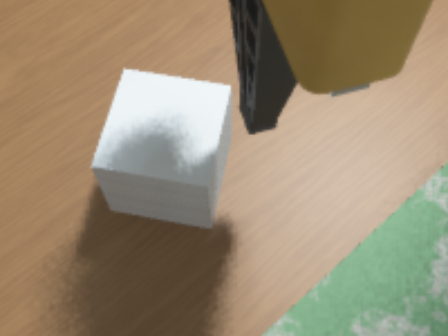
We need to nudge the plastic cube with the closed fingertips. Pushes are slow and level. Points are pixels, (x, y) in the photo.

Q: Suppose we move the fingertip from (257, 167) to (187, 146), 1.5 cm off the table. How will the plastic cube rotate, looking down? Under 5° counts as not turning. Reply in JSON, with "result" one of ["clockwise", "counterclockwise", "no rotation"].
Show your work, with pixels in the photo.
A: In the photo, it goes mostly left.
The center of mass is at (168, 150). Projected to the push's height, it's at (170, 159).
The push's line passes above the center of mass.
Pushing left, above the center of mass, turns it counterclockwise.
Answer: {"result": "counterclockwise"}
